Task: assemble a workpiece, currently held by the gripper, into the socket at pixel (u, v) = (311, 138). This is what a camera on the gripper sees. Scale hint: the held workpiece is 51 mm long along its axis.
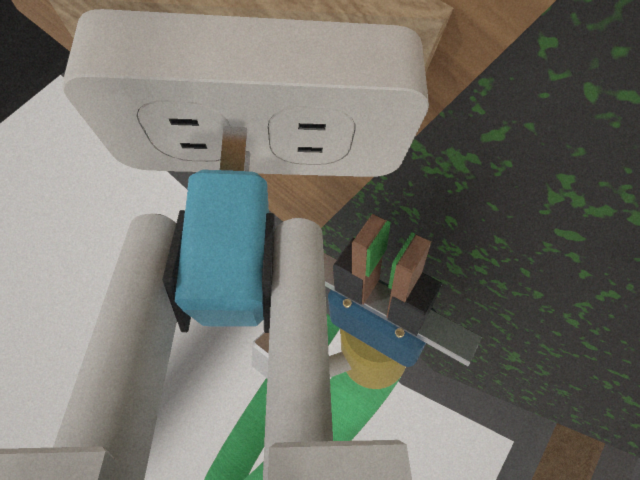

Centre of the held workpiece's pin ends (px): [237, 139]
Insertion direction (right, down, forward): [-0.01, -0.94, 0.34]
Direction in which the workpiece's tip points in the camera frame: [-0.01, -0.94, 0.34]
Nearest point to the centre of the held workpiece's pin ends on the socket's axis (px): [311, 151]
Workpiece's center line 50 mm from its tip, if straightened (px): [225, 315]
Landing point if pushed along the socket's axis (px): [238, 126]

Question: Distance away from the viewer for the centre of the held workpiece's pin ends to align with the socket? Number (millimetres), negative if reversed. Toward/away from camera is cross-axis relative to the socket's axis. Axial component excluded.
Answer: +4

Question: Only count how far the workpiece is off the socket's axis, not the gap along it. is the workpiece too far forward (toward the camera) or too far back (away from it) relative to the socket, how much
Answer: too far forward, 4 mm

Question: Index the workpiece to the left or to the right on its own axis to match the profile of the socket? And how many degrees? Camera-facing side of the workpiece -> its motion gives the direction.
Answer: Left, 1.6°

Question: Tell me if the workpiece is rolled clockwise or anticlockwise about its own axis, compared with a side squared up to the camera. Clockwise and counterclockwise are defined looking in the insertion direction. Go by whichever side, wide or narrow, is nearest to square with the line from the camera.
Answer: Anticlockwise
